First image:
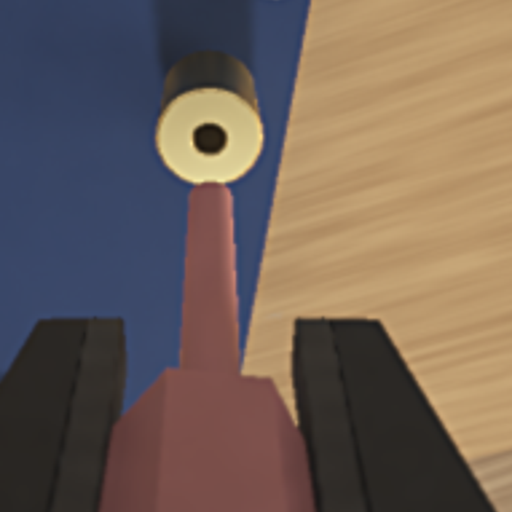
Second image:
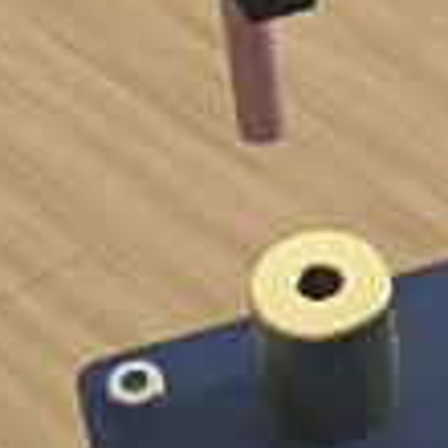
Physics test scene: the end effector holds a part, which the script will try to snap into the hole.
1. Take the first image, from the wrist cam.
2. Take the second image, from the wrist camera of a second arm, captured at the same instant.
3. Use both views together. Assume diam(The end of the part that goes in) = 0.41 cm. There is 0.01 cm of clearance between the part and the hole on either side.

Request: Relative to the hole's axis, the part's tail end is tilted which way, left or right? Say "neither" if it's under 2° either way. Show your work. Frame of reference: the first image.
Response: Tip at (210, 196)
30 mm back along its center line: (209, 446)
If it were straight, that would be at (211, 446)
The difference has a component of 2.1 px left
At about 17.14 px/mm, that's 2.1 / 17.14 = 0.1 mm
Its tail end leans asin(0.1 / 30) = 0° that way
Answer: neither
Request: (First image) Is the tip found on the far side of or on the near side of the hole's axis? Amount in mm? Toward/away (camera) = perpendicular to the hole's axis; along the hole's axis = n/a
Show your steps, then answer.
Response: The first image: tip at (210, 196), hole at (209, 139)
The second image: tip at (262, 132), hole at (319, 281)
Let g be the gap along the axis, d the offset away from the first image's camera, and s the offset to the right in the first image
s ≈ 0.1 mm
In the first image it looks 5.4 mm out along the axis: 0.42 g + 0.91 d = 5.4
In the second image it looks 13.1 mm out along the axis: 0.67 g + 0.24 d + 0.7 s = 13.1
Solving: g = 20.8 mm, d = -3.6 mm
Answer: Near side, 3.6 mm
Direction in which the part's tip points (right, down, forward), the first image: [0.00, -0.44, 0.90]
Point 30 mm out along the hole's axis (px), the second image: (290, 39)
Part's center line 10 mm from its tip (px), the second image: (250, 46)
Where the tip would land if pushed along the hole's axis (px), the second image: (284, 294)
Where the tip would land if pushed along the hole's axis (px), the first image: (209, 114)
